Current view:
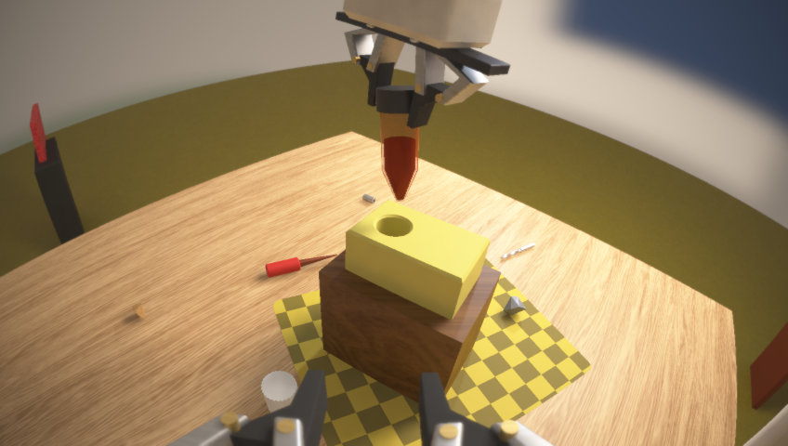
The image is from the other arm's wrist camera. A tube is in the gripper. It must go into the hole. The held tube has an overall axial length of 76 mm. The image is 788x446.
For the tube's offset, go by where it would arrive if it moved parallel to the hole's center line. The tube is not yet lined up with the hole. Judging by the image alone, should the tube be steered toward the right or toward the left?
Toward the left
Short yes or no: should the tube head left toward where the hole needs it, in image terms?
Yes
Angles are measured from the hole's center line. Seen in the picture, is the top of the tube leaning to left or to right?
left
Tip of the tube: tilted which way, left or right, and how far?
6.5° to the right
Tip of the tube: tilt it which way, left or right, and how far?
6.5° to the left
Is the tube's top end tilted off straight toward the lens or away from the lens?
Away from the lens, 6.2 degrees.
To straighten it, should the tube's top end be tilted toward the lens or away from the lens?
Toward the lens, 6.2 degrees.
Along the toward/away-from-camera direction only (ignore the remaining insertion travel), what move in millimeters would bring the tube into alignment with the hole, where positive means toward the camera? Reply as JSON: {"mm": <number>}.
{"mm": 3.9}
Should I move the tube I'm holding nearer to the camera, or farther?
I should move it nearer.
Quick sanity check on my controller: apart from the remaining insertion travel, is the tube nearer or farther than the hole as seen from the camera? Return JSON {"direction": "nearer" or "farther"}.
{"direction": "farther"}
